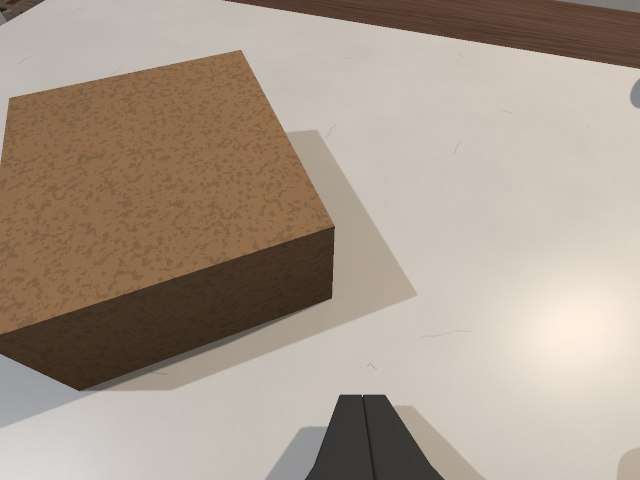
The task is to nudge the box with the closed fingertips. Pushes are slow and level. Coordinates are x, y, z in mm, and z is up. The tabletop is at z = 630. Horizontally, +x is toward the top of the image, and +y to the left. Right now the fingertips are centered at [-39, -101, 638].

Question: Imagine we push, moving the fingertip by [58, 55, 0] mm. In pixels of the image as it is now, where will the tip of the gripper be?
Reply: [197, 236]

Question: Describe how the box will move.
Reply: It slides along with almost no turn.
